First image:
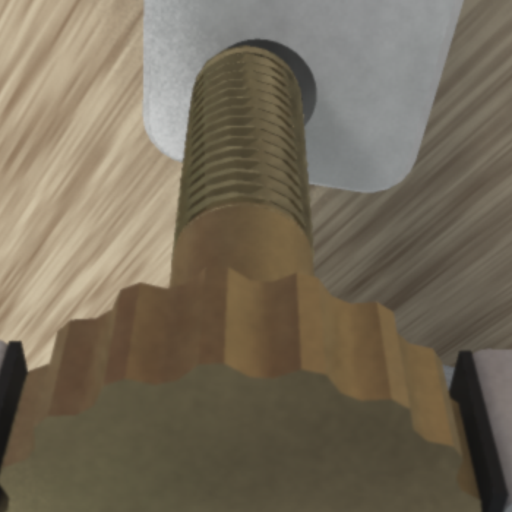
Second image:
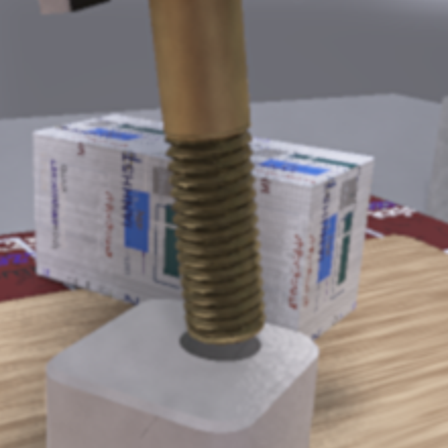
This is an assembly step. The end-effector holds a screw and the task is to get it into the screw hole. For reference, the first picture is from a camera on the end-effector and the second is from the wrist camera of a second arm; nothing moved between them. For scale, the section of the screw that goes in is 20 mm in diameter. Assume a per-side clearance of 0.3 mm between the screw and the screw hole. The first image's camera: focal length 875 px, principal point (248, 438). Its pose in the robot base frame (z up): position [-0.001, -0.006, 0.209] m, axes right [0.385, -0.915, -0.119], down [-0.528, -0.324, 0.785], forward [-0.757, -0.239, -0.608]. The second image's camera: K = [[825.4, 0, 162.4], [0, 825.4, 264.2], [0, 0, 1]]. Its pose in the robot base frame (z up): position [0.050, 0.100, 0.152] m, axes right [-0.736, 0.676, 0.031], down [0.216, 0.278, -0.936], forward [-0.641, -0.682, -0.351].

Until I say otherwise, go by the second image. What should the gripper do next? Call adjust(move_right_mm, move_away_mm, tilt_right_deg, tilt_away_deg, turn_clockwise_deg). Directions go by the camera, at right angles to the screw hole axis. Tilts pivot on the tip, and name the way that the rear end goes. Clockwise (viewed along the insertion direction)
adjust(-1.2, 2.6, 8, 4, 0)

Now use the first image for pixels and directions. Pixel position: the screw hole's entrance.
(260, 93)

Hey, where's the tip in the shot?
(246, 99)

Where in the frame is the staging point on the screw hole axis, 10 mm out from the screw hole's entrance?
(254, 124)

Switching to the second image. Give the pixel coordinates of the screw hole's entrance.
(220, 342)

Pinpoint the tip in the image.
(225, 326)

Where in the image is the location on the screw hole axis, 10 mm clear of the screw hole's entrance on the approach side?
(222, 305)

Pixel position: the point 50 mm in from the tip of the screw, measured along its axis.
(207, 126)

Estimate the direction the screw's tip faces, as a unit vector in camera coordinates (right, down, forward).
[0.11, 0.91, 0.39]

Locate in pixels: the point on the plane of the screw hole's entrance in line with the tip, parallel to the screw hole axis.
(224, 347)

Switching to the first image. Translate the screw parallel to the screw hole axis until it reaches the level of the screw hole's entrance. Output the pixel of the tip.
(250, 82)

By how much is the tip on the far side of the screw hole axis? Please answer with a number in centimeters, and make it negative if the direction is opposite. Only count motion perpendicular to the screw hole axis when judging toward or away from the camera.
-0.17

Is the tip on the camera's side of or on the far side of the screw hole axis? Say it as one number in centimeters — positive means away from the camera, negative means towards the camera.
-0.17

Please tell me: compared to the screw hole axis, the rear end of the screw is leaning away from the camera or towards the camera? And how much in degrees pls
Towards, 7°

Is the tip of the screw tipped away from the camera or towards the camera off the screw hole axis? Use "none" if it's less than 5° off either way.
Away

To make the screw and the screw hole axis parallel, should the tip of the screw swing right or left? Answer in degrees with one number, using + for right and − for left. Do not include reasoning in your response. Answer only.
5

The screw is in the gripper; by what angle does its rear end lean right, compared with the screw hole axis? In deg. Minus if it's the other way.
5
